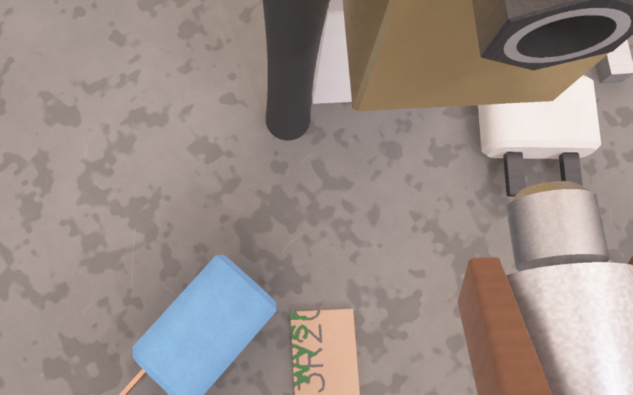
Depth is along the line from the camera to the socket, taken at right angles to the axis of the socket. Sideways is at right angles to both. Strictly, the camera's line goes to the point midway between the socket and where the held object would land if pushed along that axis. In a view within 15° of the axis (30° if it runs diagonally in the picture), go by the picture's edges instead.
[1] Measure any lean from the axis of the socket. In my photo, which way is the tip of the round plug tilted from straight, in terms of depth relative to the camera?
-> Away from the camera
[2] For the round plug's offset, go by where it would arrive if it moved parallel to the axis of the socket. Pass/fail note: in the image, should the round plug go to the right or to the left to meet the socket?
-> To the right
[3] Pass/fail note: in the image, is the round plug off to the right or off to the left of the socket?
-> Off to the left
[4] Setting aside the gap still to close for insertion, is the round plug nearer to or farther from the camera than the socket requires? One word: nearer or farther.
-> farther
